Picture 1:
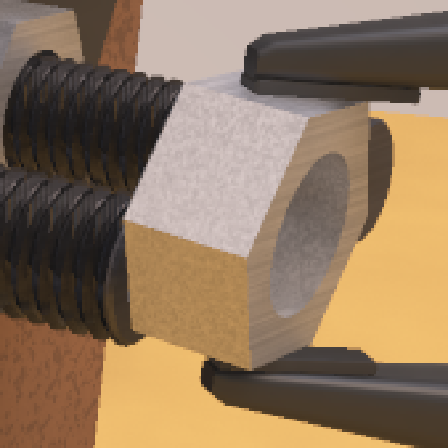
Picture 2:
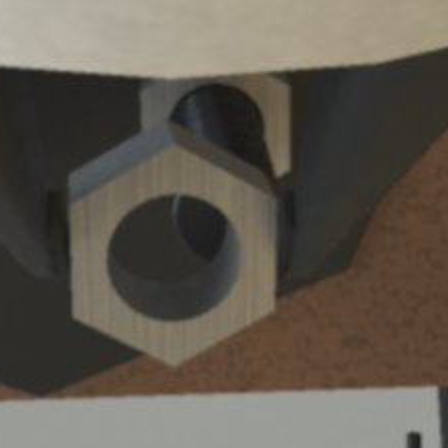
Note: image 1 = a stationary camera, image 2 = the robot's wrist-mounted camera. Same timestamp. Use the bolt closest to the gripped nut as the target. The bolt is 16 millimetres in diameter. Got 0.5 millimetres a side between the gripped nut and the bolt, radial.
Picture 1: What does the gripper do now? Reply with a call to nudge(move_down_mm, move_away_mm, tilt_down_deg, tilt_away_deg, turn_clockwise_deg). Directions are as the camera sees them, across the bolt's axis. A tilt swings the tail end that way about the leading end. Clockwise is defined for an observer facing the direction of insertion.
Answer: nudge(8.4, 2.3, -5, -1, 0)
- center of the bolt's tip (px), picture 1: (147, 273)
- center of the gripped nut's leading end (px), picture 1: (188, 198)
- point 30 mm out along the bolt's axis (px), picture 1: (421, 336)
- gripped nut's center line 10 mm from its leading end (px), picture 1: (277, 225)
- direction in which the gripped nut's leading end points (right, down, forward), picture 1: [-0.82, -0.33, 0.48]
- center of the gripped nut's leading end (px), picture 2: (165, 224)
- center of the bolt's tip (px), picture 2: (228, 214)
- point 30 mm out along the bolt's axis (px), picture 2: (240, 296)
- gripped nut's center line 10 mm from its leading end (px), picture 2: (171, 249)
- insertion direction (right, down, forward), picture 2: [0.00, -0.34, 0.94]
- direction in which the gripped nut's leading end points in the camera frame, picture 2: [-0.09, -0.34, 0.94]
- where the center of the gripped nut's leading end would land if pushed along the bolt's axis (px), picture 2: (165, 216)
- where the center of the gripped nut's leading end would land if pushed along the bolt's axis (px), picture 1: (157, 191)

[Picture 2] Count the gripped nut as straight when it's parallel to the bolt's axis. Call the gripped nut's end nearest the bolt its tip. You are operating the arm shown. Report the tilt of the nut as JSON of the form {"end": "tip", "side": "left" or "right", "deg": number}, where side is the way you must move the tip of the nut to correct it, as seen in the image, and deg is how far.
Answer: {"end": "tip", "side": "right", "deg": 5}
